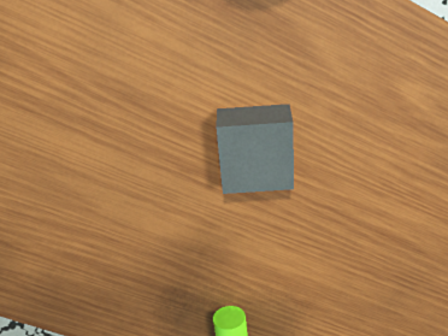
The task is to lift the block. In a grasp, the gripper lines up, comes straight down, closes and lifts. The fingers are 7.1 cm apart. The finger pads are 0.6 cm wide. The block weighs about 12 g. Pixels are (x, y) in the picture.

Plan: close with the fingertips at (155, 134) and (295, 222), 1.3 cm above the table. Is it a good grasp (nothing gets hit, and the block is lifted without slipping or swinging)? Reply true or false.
false
